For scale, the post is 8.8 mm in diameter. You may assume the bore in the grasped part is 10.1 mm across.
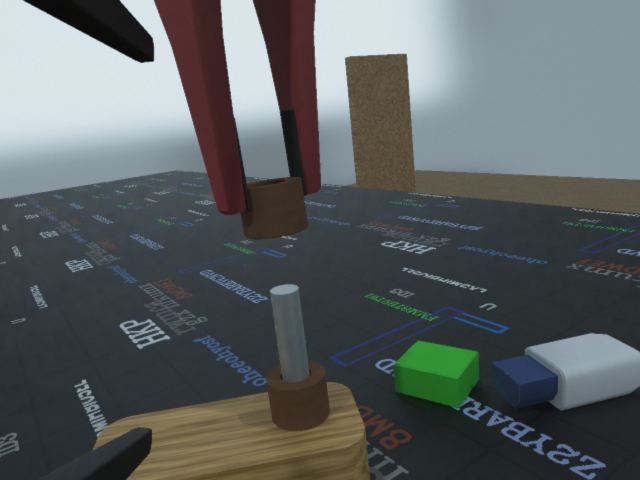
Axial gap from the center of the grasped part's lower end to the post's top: 18.8 mm
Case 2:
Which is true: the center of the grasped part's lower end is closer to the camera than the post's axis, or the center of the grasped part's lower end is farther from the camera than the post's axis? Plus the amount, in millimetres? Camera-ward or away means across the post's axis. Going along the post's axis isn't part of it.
0.9 mm closer
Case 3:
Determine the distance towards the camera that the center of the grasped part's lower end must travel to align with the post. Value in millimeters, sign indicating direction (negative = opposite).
-0.9
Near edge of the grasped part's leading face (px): (277, 237)
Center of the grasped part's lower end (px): (276, 230)
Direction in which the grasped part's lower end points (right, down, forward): [0.15, 0.96, 0.23]
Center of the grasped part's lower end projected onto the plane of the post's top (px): (284, 290)
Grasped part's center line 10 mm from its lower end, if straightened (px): (272, 197)
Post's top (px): (284, 289)
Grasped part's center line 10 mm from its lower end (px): (271, 197)
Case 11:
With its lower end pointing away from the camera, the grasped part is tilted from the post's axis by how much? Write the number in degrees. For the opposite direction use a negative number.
-1
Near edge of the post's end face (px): (284, 294)
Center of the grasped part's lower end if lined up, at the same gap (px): (276, 230)
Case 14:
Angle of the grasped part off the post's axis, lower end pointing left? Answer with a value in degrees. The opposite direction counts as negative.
-2
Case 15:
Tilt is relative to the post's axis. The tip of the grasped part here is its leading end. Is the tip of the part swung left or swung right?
It's swung right.
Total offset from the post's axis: 0.9 mm
